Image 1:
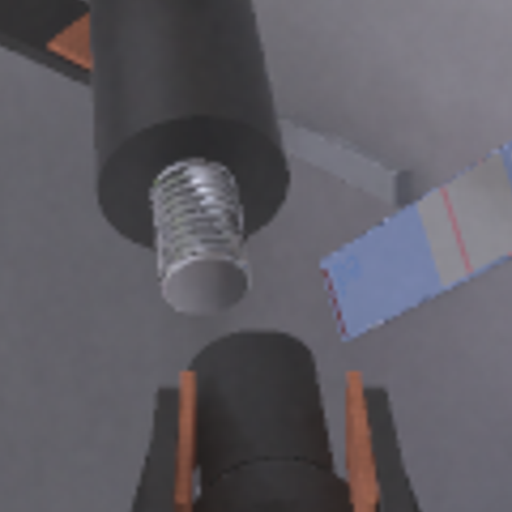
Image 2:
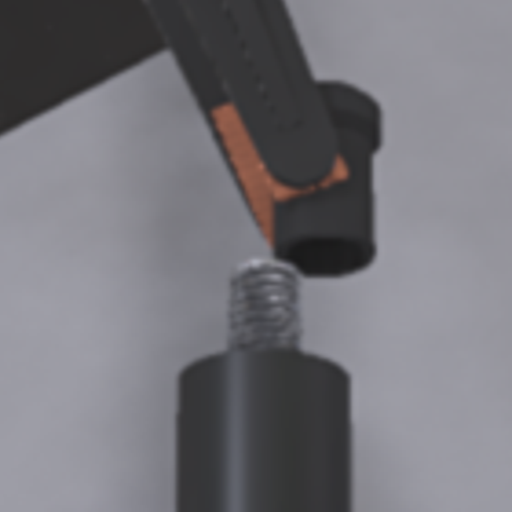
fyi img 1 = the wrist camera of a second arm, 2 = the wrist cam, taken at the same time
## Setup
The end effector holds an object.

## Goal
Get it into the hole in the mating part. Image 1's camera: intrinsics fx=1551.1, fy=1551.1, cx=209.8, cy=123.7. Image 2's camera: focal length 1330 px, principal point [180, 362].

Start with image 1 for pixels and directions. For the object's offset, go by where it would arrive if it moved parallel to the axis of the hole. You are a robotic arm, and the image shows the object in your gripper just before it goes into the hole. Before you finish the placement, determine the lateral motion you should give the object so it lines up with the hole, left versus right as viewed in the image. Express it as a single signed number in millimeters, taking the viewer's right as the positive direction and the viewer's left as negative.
+3.5 mm
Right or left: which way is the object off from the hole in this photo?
It's off to the left.
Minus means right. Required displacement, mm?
-3.5 mm
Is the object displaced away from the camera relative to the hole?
No
